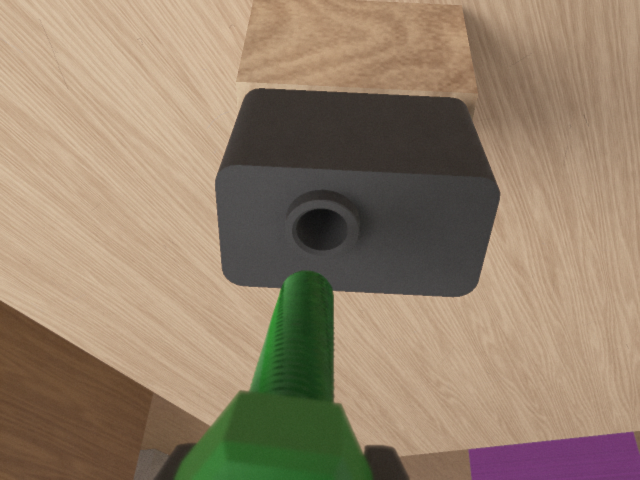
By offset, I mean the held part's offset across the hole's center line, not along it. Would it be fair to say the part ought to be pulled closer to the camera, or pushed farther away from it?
pushed
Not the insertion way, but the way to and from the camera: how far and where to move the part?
1 mm farther from the camera
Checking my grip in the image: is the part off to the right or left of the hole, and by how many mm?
Left, 3 mm
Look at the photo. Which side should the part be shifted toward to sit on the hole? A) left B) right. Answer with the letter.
B
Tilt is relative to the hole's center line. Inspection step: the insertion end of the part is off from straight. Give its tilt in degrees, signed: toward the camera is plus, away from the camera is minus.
-25°
